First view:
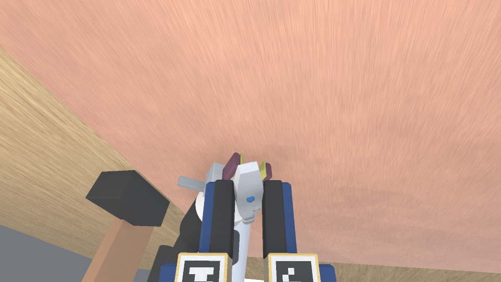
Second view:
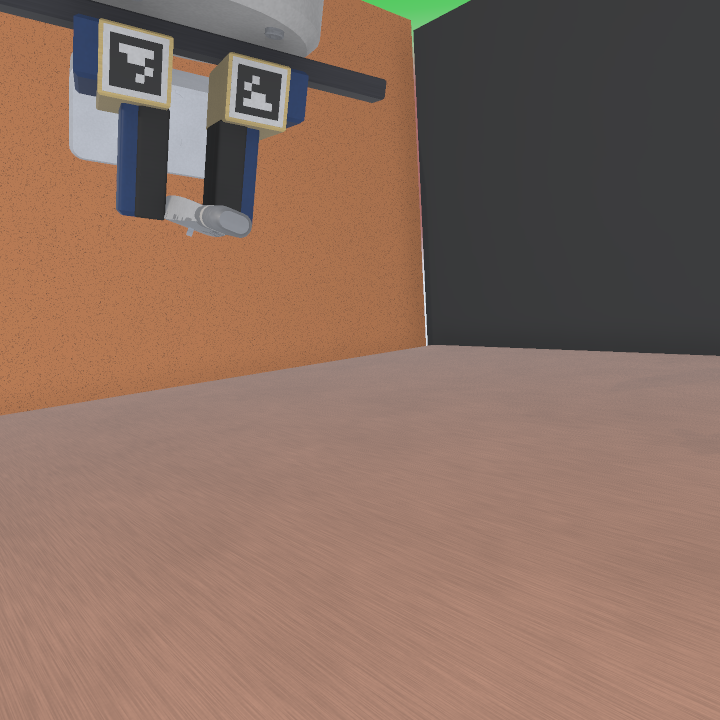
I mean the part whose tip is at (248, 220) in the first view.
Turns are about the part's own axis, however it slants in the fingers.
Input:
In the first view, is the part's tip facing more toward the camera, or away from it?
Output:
Away
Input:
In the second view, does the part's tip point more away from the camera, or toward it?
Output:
Toward
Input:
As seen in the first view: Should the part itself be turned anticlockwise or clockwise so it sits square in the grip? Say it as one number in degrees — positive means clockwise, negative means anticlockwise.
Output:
15
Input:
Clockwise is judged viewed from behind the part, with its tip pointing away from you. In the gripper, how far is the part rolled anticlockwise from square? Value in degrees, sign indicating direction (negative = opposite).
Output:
15
